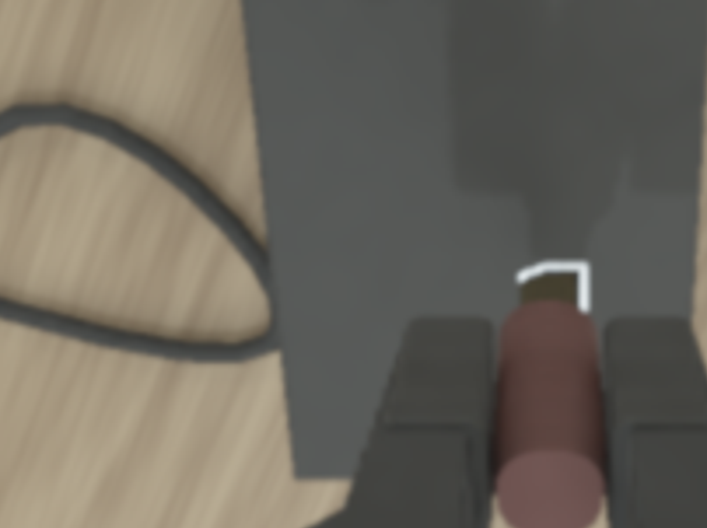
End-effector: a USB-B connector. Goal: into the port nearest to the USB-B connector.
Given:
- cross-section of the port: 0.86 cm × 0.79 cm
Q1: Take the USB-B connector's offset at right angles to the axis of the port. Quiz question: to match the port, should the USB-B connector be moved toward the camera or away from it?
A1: Away from it
